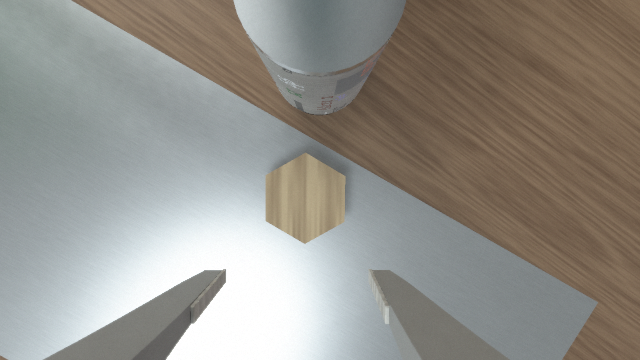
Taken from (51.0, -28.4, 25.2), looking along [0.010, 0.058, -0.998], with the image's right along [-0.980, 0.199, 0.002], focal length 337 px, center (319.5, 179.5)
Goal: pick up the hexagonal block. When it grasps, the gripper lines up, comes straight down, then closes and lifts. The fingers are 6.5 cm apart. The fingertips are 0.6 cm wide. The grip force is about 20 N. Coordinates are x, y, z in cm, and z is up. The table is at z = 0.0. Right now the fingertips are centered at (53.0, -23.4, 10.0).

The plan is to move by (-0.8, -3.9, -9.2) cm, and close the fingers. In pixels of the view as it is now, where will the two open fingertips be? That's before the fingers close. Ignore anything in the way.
(260, 178) and (350, 178)

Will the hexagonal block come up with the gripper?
Yes.
